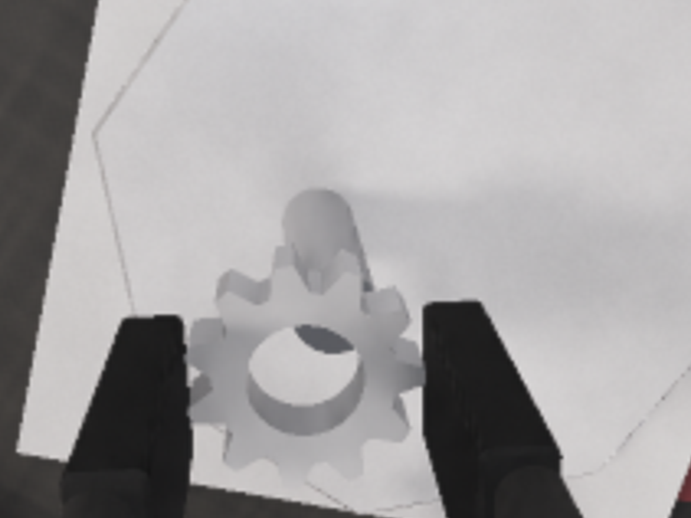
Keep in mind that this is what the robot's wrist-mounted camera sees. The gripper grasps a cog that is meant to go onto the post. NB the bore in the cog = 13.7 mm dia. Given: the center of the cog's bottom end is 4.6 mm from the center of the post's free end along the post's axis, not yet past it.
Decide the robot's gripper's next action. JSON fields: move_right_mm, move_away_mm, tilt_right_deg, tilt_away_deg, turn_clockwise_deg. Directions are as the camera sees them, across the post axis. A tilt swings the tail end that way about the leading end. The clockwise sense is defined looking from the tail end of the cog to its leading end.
{"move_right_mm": 4.7, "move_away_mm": -2.8, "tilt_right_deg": 1, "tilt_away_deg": 2, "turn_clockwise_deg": 0}
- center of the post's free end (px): (335, 312)
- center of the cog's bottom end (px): (303, 353)
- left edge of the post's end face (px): (291, 319)
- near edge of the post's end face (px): (329, 271)
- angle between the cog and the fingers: 0 degrees
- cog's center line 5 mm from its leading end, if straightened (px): (305, 370)
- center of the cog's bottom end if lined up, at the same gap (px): (338, 326)
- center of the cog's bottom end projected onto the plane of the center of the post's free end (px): (301, 338)
